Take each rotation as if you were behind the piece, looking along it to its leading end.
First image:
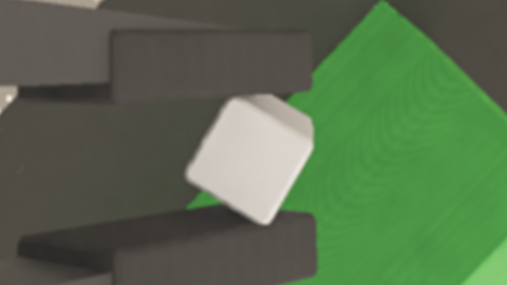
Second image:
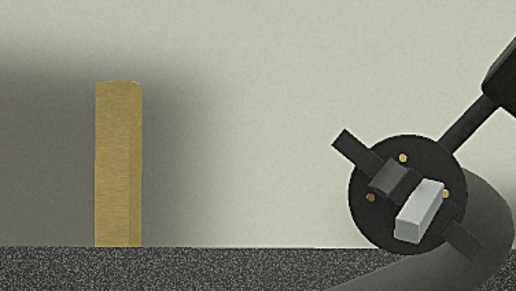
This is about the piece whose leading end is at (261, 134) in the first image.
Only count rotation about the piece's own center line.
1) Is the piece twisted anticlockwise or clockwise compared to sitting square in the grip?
Clockwise
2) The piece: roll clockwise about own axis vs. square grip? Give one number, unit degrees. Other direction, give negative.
+32
